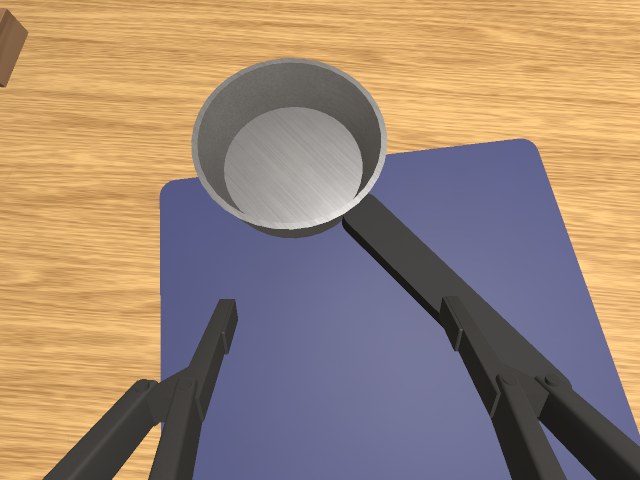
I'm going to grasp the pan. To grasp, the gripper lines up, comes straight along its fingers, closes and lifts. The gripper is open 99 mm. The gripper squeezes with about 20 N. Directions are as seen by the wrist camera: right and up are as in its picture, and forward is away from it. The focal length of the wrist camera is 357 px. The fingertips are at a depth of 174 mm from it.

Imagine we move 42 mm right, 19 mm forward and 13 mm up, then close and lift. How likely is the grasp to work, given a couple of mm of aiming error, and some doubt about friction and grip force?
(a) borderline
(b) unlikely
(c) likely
a

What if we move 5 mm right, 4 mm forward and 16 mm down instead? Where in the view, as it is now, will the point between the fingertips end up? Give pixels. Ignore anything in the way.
(349, 339)

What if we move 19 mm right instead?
(377, 308)

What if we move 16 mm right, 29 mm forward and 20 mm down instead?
(364, 333)

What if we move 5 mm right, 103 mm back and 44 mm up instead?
(388, 187)

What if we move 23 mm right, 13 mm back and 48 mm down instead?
(392, 419)

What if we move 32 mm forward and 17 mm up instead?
(335, 268)

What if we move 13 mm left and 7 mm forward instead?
(312, 305)
